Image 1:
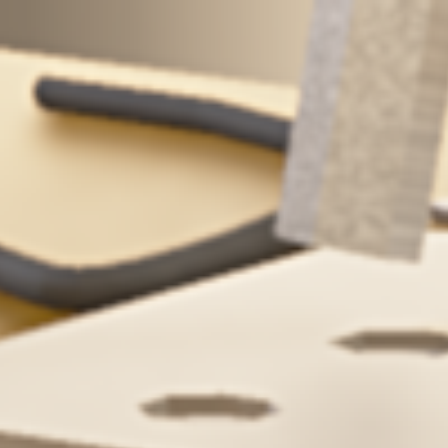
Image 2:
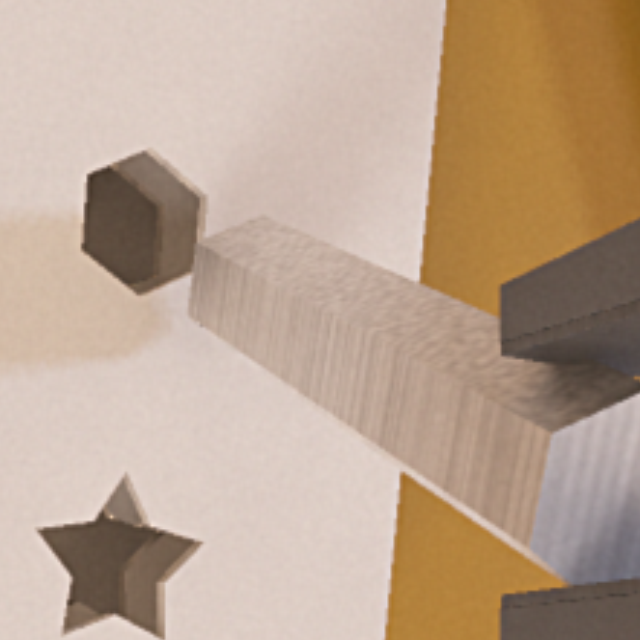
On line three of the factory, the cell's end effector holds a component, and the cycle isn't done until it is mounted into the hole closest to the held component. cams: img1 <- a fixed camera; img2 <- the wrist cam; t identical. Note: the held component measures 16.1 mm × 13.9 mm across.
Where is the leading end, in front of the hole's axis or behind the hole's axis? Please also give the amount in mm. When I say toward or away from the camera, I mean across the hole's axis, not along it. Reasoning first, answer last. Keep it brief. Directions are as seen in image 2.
Image 2: leading end at (251, 287), hole at (145, 222)
Image 1: leading end at (348, 249), hole at (401, 343)
Let g be the gap along the axis, d the offset away from image 2's camera, and s the offset downward in image 2
s ≈ 8.6 mm
In image 2 it looks 9.9 mm out along the axis: 0.35 g + 0.94 d - 0.05 s = 9.9
In image 1 it looks 10.0 mm out along the axis: 0.98 g + 0.05 d + 0.2 s = 10.0
Solving: g = 8.0 mm, d = 8.0 mm
=> behind, 8.0 mm

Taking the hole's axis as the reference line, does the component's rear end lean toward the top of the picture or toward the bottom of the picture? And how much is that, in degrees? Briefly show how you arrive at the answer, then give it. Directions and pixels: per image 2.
Leading end at (251, 287)
50 mm back along its center line: (405, 374)
If it were straight, that would be at (469, 267)
The difference has a component of 96.1 px toward the bottom of the picture
At about 11.44 px/mm, that's 96.1 / 11.44 = 8.4 mm
Its rear end leans asin(8.4 / 50) = 10° that way, so its leading end points toward the top of the picture
=> down, 10 degrees

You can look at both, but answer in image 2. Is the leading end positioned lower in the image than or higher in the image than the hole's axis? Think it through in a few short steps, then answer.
Leading end at (251, 287), hole at (145, 222)
Gap along the axis ≈ 8.1 mm
Pushed straight in, it lands at (224, 290)
Its miss has a component of 78.0 px toward the bottom of the picture
Scale that way ≈ 9.1 px/mm
Offset = 78.0 / 9.1 = 8.6 mm
=> lower

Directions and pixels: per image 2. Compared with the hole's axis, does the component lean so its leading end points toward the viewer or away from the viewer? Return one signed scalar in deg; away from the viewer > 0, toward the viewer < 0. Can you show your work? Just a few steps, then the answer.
Leading end at (251, 287)
50 mm back along its center line: (405, 374)
If it were straight, that would be at (469, 267)
The difference has a component of 71.3 px toward the viewer
At about 9.82 px/mm, that's 71.3 / 9.82 = 7.3 mm
Its rear end leans asin(7.3 / 50) = 8° that way, so its leading end points away from the viewer
=> 8
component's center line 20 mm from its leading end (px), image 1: (379, 65)
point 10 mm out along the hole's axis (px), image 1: (401, 250)
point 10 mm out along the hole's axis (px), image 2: (177, 216)
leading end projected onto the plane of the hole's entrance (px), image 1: (349, 323)
